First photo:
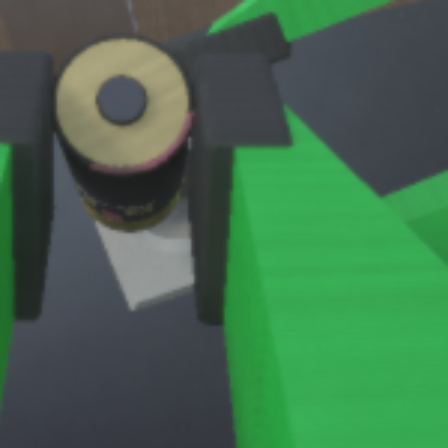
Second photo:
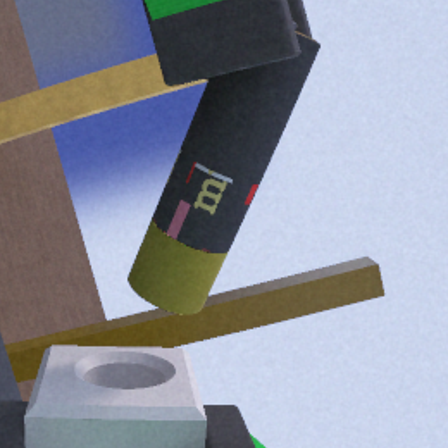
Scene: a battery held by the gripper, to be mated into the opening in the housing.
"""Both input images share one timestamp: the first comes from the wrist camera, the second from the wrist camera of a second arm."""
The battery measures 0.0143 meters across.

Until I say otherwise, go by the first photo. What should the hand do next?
Swing the battery's tail end 4° to the left and 22° toward the bottom of the picture, pivoting on its tip. Move the battery 6 mm to the right and 5 mm toward the bottom of the picture. Then guide it straight in.
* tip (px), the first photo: (130, 182)
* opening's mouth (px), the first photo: (174, 195)
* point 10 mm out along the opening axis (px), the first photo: (171, 212)
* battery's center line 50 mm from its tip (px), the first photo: (122, 102)
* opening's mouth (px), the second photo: (125, 368)
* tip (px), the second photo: (164, 293)
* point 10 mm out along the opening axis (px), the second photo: (126, 315)
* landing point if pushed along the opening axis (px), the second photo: (161, 362)
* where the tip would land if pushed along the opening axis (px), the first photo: (137, 162)
